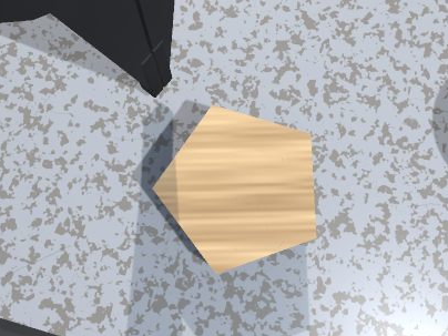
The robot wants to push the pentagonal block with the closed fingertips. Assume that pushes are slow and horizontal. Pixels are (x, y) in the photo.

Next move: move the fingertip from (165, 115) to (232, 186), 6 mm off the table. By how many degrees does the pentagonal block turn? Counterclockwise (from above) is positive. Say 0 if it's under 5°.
0
